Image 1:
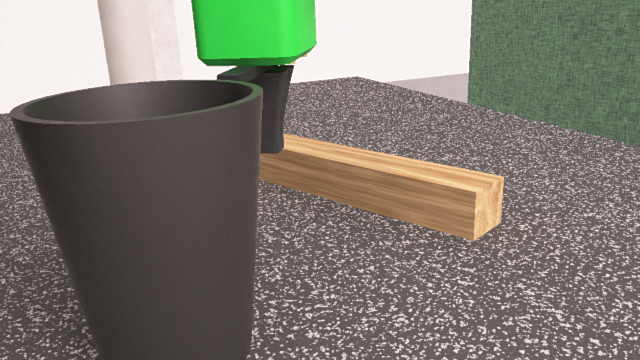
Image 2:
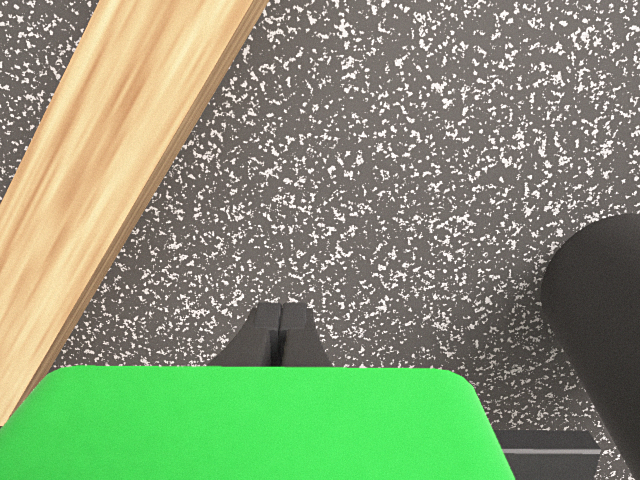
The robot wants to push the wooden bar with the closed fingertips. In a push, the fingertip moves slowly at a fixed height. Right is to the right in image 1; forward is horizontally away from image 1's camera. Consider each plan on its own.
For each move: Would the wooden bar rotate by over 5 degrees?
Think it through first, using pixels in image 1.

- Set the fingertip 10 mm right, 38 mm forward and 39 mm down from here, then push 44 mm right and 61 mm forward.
Center of mass: (346, 173)
Path: (293, 189) to (353, 161)
Looking along the push, its line passes 20 mm left of the center of mass.
Pushing on the left turns it clockwise.
Answer: Yes

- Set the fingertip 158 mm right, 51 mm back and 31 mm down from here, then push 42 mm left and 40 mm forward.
Center of mass: (346, 173)
Path: (572, 222) to (470, 198)
The line of the push goes through the center of mass.
That leaves almost no lever to turn it.
Answer: No
